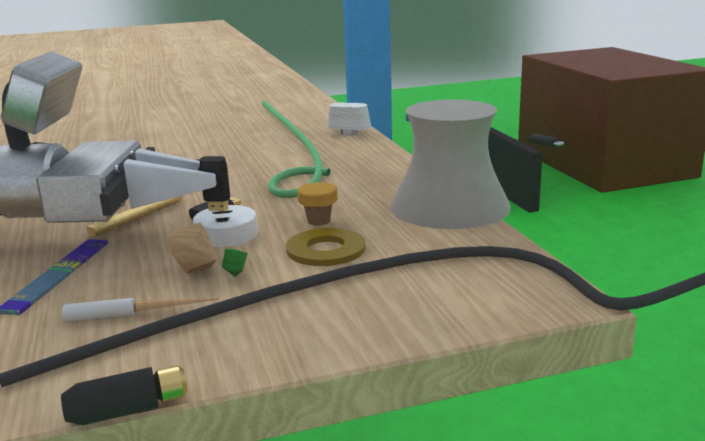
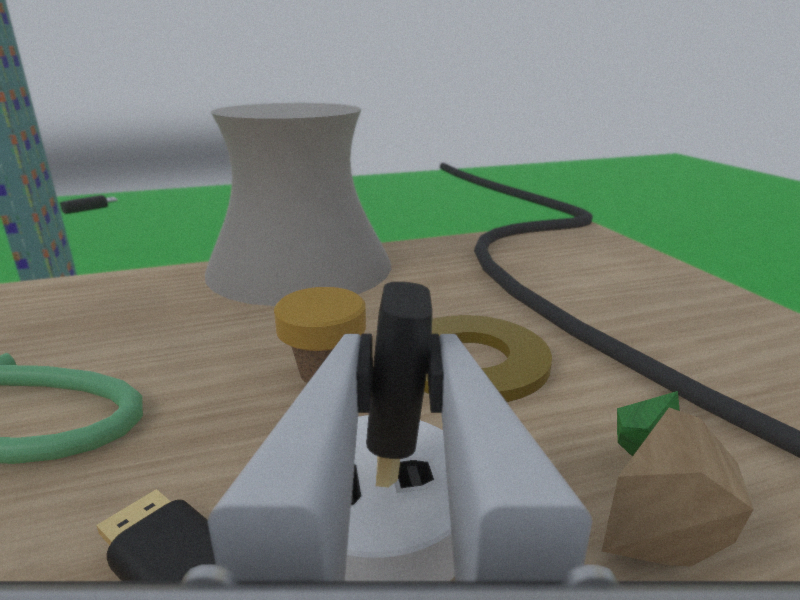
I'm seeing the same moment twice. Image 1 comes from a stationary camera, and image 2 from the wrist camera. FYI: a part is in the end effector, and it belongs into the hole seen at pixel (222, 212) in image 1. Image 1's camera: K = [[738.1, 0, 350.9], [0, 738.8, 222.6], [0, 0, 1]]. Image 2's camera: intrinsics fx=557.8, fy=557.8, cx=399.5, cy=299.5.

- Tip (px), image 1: (218, 210)
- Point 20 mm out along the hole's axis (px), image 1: (219, 186)
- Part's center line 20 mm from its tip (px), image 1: (215, 184)
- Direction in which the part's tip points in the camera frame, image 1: [0.02, 0.88, 0.47]
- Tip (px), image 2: (387, 465)
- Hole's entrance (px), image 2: (347, 481)
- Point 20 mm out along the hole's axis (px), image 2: (344, 406)
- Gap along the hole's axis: 5.2 mm
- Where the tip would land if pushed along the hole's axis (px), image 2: (387, 483)
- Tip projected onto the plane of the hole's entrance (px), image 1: (219, 216)
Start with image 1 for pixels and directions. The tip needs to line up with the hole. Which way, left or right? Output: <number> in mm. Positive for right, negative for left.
2.6
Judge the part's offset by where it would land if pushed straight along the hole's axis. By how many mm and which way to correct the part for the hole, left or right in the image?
2.6 mm right
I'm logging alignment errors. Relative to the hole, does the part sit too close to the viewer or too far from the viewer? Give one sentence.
It sits too close to the viewer.
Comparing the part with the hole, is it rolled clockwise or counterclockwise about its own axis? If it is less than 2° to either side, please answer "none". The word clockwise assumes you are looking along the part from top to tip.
Clockwise
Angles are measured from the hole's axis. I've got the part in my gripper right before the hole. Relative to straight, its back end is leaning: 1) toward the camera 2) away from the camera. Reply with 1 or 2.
1
